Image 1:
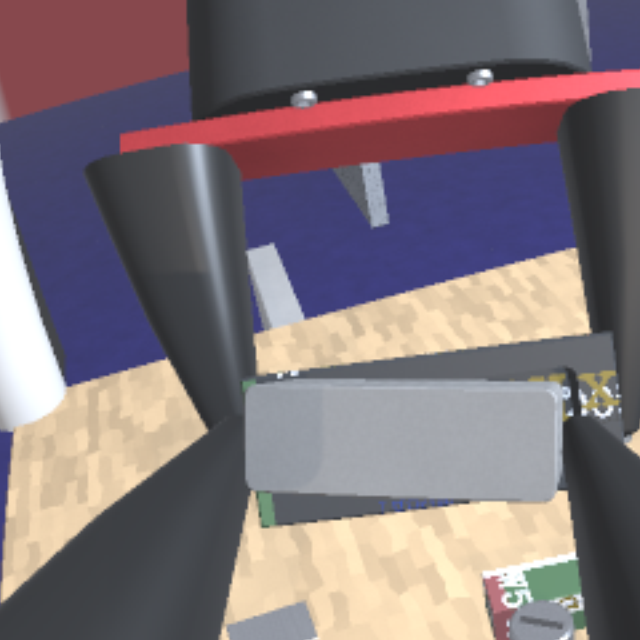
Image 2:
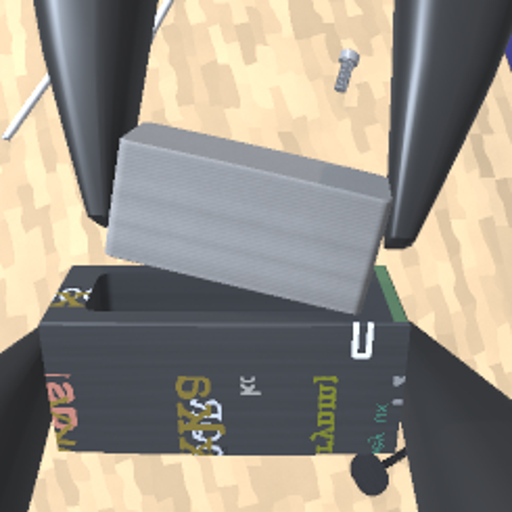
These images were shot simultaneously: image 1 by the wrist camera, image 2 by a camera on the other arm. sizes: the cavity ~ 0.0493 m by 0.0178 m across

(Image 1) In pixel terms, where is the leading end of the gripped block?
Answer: (422,428)

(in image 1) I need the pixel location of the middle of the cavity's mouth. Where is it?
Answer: (446,432)

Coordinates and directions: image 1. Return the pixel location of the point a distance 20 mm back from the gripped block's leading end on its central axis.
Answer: (397,441)

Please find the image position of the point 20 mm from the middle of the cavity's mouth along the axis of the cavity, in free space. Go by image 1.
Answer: (450,443)

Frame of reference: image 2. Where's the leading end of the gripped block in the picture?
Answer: (236,268)

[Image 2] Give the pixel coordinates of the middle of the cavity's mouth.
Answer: (215,291)

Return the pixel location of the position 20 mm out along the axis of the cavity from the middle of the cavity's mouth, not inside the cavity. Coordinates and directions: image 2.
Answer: (213,192)

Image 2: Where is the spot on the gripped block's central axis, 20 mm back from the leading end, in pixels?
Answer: (257,168)

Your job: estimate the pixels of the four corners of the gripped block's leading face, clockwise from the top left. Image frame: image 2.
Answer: (127,225), (360,280), (360,317), (101,255)

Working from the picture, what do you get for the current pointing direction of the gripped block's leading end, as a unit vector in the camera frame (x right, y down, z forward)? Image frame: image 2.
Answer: [-0.20, 0.89, 0.40]

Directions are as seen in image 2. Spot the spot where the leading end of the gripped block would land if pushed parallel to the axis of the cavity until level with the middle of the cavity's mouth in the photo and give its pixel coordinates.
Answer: (237,294)

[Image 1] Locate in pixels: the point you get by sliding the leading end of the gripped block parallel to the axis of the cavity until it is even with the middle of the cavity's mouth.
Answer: (422,425)

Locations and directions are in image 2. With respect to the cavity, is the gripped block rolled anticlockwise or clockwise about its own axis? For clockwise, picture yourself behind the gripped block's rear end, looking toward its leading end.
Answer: clockwise

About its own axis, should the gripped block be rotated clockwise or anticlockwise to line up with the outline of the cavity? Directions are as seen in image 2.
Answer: anticlockwise

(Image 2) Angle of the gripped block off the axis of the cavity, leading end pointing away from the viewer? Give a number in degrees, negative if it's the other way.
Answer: +1

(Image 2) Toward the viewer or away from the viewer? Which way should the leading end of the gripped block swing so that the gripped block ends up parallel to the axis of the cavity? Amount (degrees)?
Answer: toward, 1°

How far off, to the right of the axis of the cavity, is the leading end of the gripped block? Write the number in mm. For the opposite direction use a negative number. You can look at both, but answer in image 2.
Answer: +4.1

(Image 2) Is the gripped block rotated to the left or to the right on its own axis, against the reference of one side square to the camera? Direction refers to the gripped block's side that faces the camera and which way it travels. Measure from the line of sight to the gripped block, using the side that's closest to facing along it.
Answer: left

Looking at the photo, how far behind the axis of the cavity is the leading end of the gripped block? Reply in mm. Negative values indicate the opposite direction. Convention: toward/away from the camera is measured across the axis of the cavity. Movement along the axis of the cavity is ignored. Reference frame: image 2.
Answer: -1.8

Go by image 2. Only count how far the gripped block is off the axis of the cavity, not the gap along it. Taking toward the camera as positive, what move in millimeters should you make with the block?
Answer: -1.8 mm

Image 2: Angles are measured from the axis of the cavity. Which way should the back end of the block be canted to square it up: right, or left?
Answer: It should be canted left.
